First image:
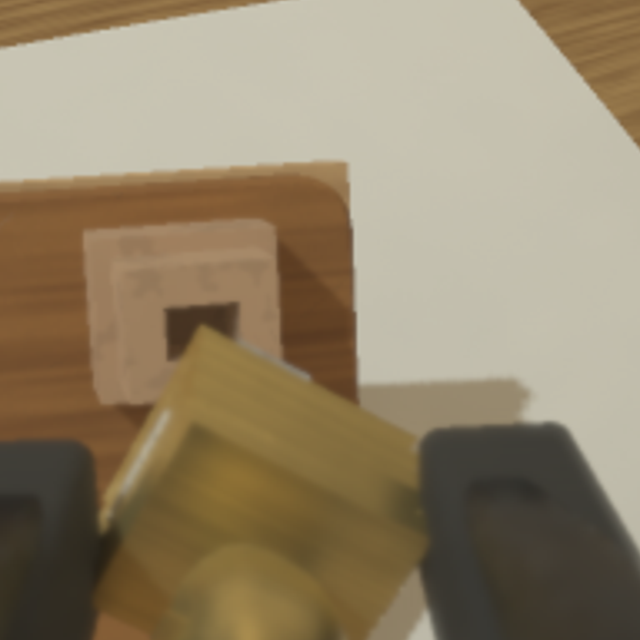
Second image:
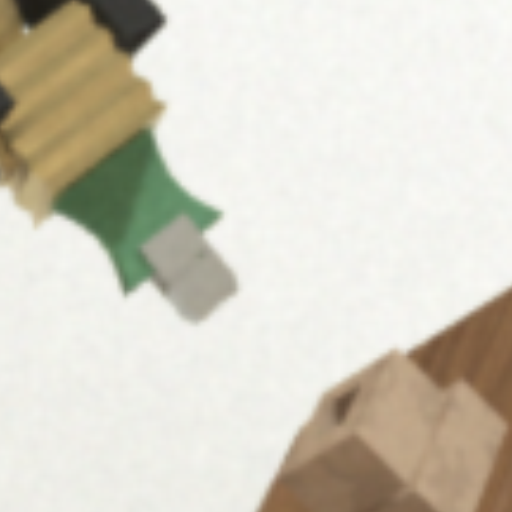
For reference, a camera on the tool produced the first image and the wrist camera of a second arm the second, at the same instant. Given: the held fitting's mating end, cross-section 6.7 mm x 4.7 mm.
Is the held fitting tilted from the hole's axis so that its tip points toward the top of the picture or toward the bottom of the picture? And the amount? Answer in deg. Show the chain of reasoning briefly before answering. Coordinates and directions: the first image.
Tip at [261, 375]
30 mm back along its center line: [258, 527]
If it were straight, that would be at [367, 479]
The difference has a component of 42.4 px toward the bottom of the picture
At about 14.81 px/mm, that's 42.4 / 14.81 = 2.9 mm
Its rear end leans asin(2.9 / 30) = 6° that way, so its tip points toward the top of the picture
Answer: 6 deg up

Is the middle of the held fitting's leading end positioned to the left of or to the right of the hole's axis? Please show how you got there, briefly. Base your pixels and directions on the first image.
Tip at [261, 375], hole at [203, 331]
Gap along the axis ≈ 18.8 mm
Pushed straight in, it lands at [218, 332]
Its miss has a component of 15.5 px to the right
Scale that way ≈ 10.09 px/mm
Offset = 15.5 / 10.09 = 1.5 mm
Answer: Right

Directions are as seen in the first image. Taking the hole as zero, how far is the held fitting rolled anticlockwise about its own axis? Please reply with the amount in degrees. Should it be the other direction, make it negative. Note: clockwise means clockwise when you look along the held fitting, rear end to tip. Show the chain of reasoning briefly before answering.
Across its tip, its midline runs from [234, 360] to [288, 389]
Matched to the hole, that would run from [230, 376] to [292, 374]
So it's rolled about 31° clockwise
Answer: -31

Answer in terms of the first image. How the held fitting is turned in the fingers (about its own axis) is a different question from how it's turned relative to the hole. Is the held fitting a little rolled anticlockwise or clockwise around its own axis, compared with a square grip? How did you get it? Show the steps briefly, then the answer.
Across its tip, its midline runs from [234, 360] to [288, 389]
Square in the fingers, that would run from [230, 376] to [292, 374]
So it's rolled about 31° clockwise
Answer: Clockwise
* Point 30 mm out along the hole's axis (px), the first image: [274, 407]
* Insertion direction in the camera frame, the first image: [-0.30, -0.10, 0.95]
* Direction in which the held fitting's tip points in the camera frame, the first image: [-0.07, -0.20, 0.98]
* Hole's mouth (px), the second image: [337, 412]
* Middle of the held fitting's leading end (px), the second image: [218, 308]
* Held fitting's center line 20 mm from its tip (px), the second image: [104, 171]
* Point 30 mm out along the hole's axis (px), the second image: [154, 230]
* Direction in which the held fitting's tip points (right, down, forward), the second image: [0.65, 0.76, -0.04]
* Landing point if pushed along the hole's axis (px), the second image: [332, 421]
